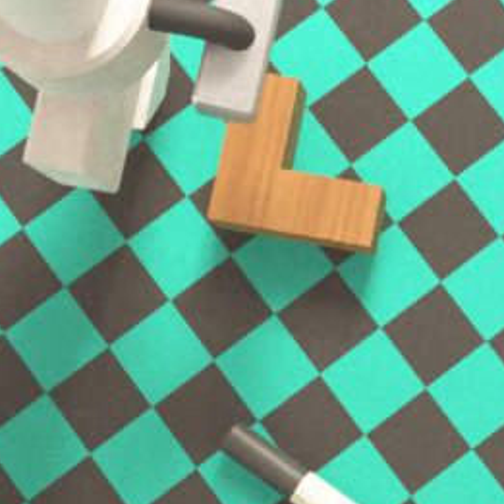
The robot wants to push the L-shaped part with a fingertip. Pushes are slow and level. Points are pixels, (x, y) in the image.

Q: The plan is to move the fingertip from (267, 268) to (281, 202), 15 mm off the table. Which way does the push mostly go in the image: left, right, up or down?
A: up

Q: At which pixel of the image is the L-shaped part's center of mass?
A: (286, 177)

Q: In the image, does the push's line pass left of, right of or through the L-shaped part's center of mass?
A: Through it

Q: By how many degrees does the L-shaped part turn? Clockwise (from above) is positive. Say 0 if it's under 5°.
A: 0
